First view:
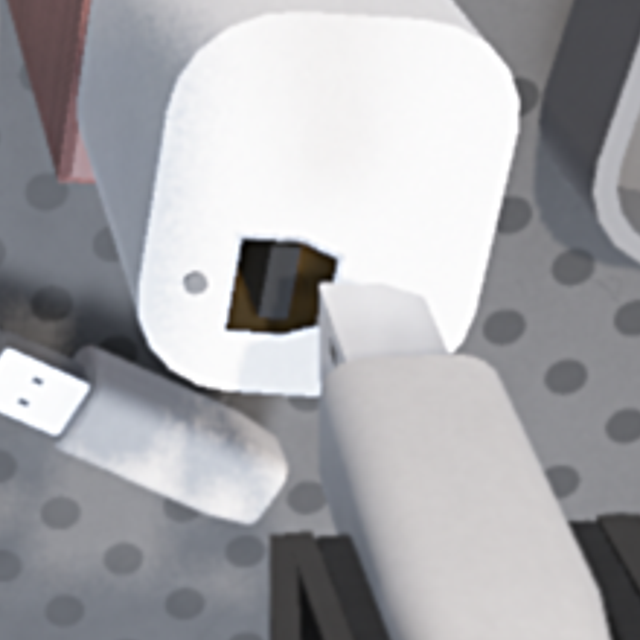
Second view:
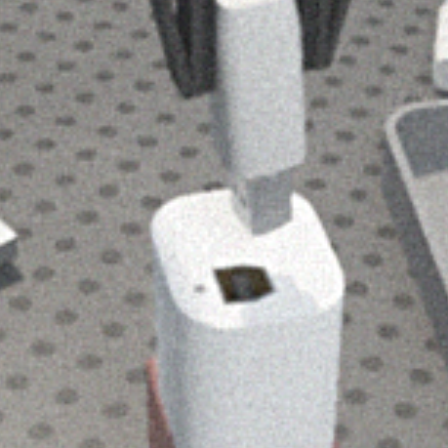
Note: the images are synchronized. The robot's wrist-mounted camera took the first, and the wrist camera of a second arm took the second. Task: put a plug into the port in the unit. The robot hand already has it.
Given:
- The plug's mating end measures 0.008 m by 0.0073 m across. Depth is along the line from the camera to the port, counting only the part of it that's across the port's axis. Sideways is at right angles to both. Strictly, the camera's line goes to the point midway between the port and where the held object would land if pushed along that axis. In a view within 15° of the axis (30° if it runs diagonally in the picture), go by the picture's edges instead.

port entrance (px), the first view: x=282, y=287
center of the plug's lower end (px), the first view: x=370, y=329
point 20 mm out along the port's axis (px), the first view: x=351, y=441
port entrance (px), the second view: x=244, y=283
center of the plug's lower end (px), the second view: x=264, y=217
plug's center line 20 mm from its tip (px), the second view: x=255, y=106
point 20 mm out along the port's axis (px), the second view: x=245, y=175
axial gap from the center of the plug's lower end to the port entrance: 9.7 mm
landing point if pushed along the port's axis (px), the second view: x=263, y=268
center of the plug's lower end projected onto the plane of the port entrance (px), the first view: x=335, y=260

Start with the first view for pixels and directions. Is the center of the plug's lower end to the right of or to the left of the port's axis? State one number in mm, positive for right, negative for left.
4.5

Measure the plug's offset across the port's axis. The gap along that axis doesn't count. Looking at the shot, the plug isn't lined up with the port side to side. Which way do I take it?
Left

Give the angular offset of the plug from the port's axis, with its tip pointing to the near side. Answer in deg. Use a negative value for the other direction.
-2

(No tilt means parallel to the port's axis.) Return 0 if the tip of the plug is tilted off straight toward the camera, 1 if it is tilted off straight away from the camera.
1

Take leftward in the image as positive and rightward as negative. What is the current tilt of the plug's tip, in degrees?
-4°

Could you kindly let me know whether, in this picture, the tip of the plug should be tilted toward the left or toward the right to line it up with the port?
The tip should be tilted toward the left.

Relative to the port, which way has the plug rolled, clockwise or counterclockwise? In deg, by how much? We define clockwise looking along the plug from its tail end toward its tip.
9 degrees counterclockwise

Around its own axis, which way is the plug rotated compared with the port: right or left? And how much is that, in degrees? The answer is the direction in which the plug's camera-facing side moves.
9 degrees left
